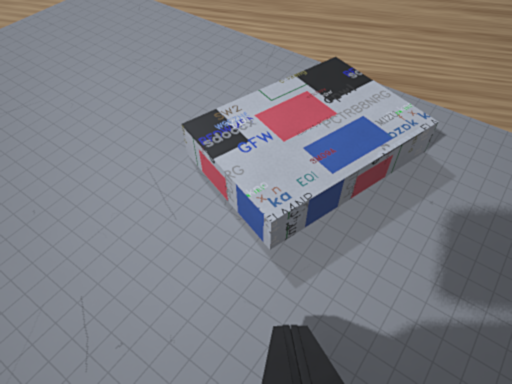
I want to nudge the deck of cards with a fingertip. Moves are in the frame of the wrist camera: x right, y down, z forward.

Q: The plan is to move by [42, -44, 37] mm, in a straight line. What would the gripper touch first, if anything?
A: Nothing

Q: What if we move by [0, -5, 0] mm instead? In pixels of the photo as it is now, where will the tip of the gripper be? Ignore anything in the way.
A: [289, 318]

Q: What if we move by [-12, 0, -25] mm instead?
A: [246, 373]
